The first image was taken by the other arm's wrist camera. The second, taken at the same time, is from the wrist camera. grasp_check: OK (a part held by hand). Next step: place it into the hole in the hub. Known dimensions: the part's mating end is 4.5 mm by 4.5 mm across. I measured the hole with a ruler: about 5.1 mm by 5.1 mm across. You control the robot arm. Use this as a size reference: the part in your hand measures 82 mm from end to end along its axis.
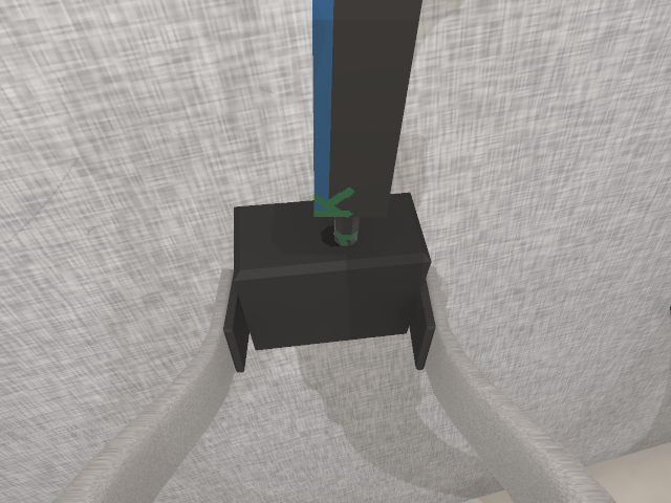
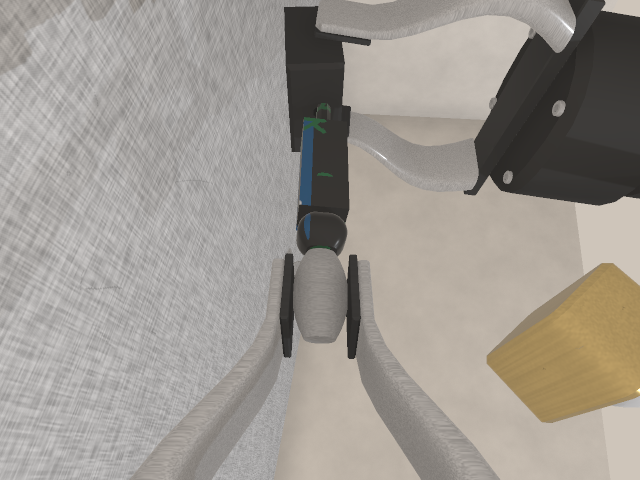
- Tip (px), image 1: (345, 237)
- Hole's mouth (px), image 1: (334, 235)
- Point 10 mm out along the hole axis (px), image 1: (335, 202)
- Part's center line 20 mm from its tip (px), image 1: (351, 156)
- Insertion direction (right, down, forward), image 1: [-0.02, 0.58, 0.82]
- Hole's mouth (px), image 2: (320, 112)
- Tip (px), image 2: (323, 108)
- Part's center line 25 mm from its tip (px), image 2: (322, 161)
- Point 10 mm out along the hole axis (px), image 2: (322, 132)
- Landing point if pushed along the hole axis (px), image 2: (323, 107)
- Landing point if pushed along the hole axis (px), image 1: (345, 238)
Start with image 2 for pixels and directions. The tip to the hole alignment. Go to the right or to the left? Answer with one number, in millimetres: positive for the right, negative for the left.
-1
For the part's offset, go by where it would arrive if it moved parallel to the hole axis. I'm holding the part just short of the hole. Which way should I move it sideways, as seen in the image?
Left.
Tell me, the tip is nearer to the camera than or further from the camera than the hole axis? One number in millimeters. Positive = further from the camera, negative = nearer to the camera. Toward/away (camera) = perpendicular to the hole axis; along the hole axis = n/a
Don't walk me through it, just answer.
-2
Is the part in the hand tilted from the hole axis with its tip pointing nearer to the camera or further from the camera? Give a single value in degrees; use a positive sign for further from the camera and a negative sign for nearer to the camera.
1
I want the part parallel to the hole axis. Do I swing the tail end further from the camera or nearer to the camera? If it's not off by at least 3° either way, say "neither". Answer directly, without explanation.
neither
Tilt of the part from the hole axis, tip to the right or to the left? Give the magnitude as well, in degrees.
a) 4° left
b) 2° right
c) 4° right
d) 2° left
c
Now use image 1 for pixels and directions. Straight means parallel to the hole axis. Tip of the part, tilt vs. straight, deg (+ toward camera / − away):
4°
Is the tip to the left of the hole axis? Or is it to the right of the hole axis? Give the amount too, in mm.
2 mm right
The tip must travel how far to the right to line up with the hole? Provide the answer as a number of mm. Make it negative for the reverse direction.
-2
